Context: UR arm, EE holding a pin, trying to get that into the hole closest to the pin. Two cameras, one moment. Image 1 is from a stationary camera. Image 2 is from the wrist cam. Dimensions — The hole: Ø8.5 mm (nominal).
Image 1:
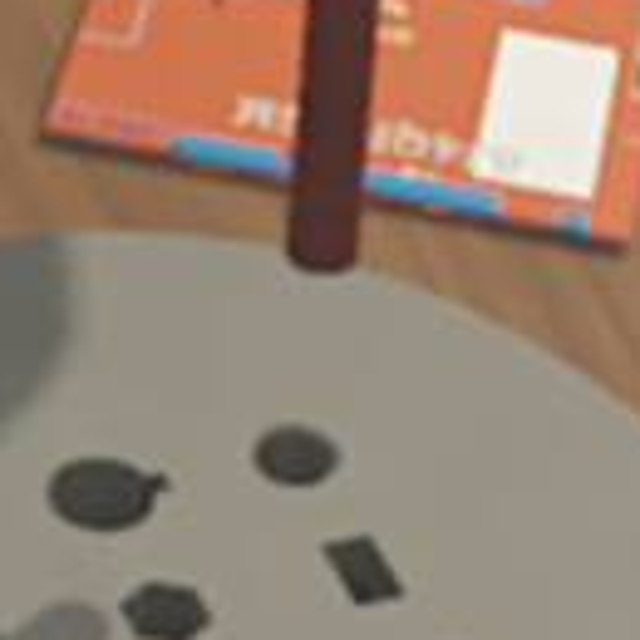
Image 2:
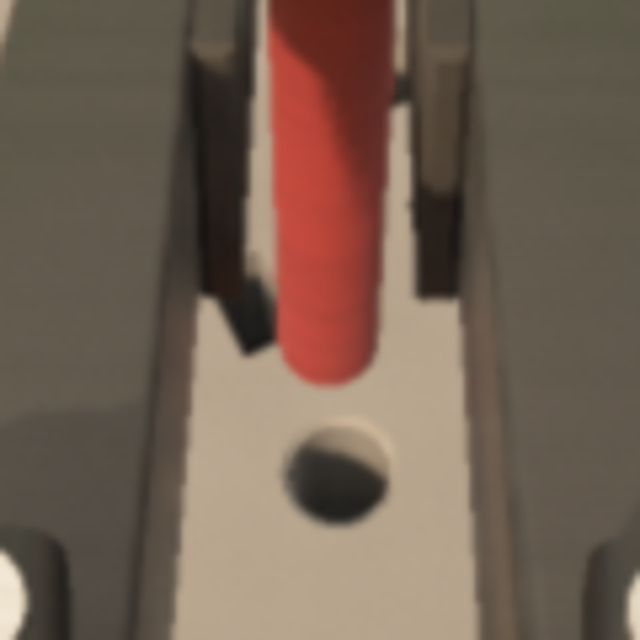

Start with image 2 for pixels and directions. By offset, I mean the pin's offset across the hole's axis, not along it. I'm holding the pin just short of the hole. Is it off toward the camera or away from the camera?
It's off toward the camera.

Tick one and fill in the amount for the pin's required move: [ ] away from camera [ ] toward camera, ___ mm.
Away from camera, 1.1 mm

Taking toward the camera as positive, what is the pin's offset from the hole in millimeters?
1.1 mm

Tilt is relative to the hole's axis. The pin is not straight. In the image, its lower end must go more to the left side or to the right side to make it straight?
right

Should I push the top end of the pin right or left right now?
Left

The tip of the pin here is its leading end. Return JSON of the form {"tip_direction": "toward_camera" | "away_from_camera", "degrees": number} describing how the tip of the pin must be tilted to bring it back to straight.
{"tip_direction": "toward_camera", "degrees": 3}

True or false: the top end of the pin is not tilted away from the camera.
True

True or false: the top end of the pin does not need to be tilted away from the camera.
False
